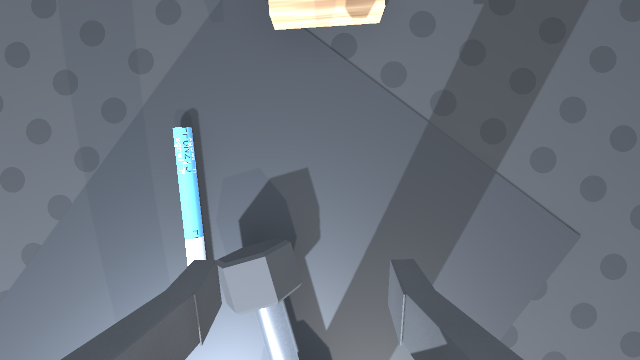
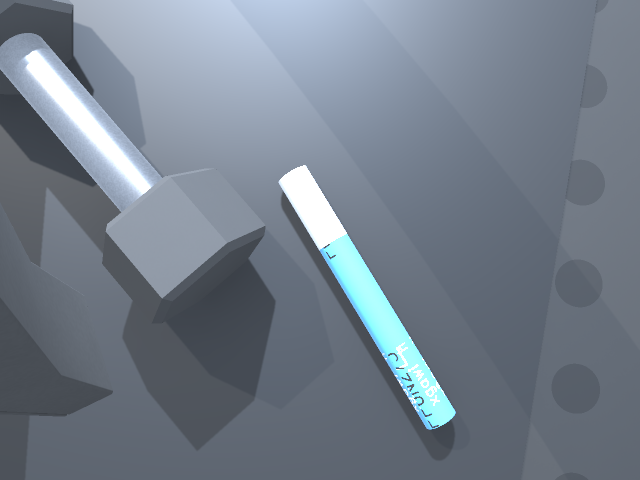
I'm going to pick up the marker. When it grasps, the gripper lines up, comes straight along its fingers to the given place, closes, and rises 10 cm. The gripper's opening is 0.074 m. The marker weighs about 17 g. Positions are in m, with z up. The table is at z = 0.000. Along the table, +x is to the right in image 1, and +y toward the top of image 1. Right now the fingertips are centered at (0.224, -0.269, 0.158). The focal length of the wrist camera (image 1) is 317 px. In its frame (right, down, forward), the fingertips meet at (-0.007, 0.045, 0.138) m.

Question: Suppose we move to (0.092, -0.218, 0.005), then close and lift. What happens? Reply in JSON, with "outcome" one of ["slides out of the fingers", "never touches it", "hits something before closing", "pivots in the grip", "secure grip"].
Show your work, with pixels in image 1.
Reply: Open fingertips: (132, 171) and (212, 170)
Their height above the table: 0.005 m
Way in: clear.
The fingers overlap it by 0.014 m from their tips.
Width at the pads: 0.022 m
Once gripped, the pads press on it head-on.
Weight: about 17 g
Center of mass: (190, 205)
The pads can hold that.
Answer: {"outcome": "secure grip"}

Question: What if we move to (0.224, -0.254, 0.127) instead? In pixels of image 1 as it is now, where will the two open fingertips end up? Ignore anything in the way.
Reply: (238, 235) and (377, 234)

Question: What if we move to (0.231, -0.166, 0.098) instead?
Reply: (261, 84) and (381, 83)
